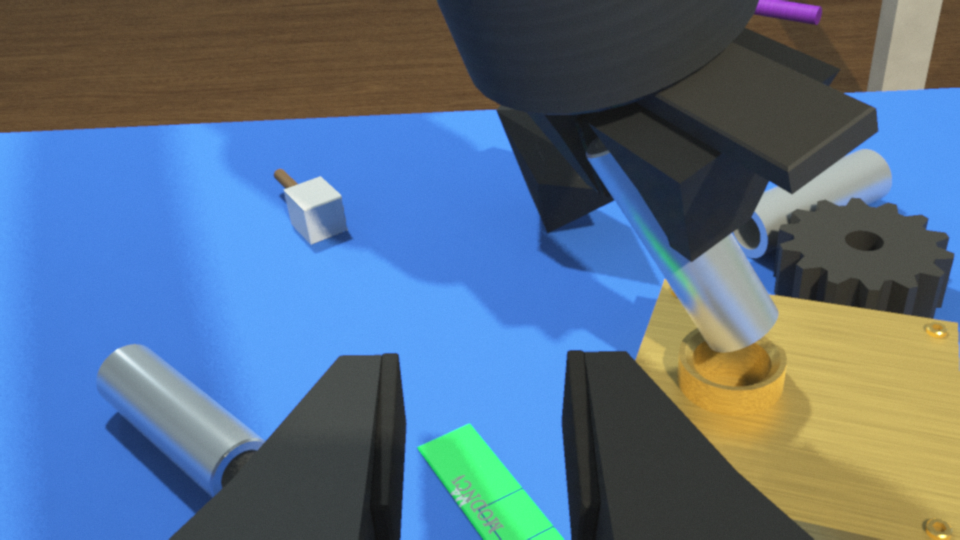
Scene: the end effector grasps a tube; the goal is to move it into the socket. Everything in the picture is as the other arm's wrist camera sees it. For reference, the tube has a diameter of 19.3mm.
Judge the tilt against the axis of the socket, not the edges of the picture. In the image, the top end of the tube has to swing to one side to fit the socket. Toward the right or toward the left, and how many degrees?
Toward the right, 32°
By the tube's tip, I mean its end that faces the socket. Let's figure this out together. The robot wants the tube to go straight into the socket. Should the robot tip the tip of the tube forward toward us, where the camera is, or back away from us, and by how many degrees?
Back away from us, 4 degrees.
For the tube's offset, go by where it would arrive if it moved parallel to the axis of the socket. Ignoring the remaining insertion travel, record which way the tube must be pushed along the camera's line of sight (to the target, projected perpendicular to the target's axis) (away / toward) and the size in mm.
Toward, 1.9 mm
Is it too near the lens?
No
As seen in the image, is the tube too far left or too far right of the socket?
Too far right
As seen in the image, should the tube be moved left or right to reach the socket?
Left
